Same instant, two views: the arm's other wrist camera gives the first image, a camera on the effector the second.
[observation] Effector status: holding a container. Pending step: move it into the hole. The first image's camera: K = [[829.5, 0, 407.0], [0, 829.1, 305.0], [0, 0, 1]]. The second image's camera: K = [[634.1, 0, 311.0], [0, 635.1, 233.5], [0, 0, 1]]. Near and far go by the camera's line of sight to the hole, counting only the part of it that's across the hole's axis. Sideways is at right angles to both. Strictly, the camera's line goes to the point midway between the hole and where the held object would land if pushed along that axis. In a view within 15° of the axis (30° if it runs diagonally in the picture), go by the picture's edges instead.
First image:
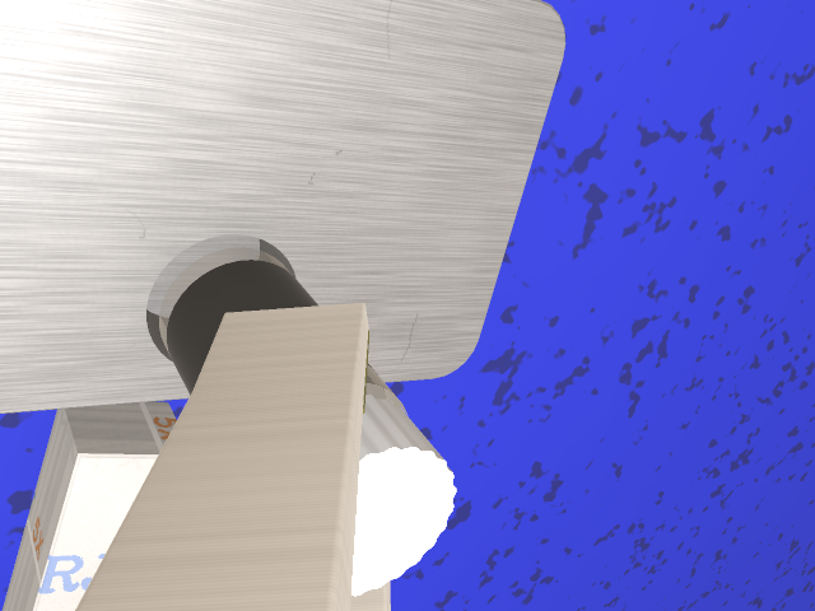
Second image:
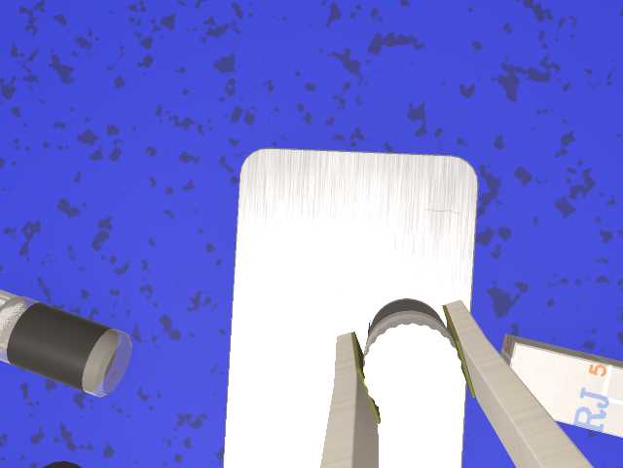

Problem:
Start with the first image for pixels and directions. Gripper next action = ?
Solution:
It's lined up and straight, so guide it straight in.
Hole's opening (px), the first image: [225, 305]
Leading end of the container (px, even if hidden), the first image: [227, 307]
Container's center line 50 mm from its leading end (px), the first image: [341, 476]
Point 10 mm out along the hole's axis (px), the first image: [243, 332]
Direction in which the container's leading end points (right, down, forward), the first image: [-0.48, -0.46, 0.75]
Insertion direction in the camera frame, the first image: [-0.48, -0.46, 0.75]
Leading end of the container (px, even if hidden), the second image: [407, 335]
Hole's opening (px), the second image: [409, 333]
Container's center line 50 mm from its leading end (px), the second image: [411, 364]
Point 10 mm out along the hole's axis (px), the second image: [410, 337]
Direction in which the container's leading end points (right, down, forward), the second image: [0.13, 0.01, 0.99]
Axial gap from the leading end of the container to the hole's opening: 2.2 mm
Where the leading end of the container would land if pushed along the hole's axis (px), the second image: [407, 334]
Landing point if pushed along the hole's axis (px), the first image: [223, 301]
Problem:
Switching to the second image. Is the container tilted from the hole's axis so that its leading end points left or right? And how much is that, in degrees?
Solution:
0 deg
